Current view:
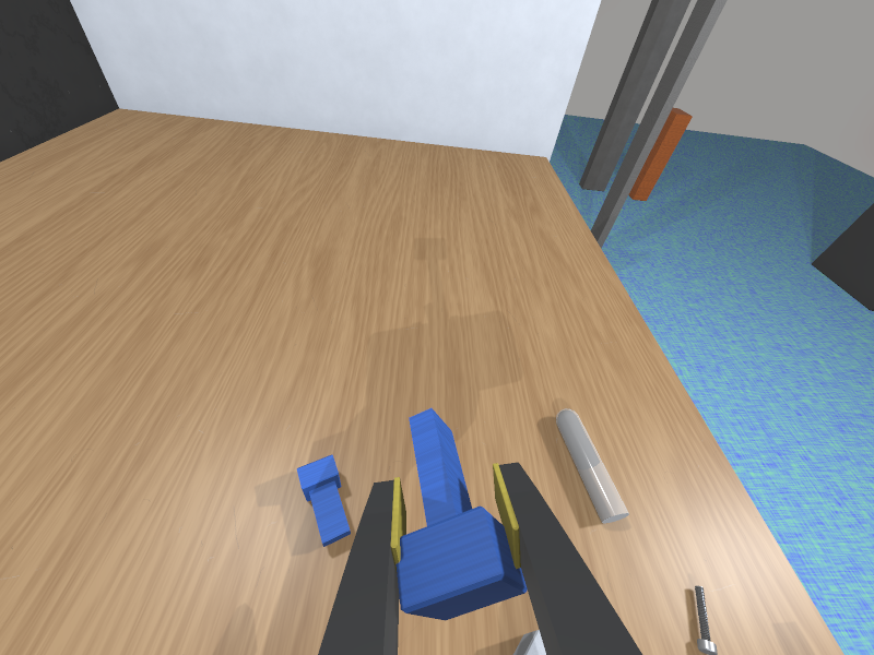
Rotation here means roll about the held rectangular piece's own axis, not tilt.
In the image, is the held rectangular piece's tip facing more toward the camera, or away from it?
away

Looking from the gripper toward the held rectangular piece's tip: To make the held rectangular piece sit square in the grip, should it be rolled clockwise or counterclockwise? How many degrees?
20 degrees clockwise

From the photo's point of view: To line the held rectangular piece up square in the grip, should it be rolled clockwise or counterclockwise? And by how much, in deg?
20 degrees clockwise

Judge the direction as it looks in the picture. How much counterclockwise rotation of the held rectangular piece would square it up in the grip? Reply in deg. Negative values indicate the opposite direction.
-20

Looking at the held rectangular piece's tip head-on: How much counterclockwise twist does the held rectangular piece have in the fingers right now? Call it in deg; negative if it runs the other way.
-20
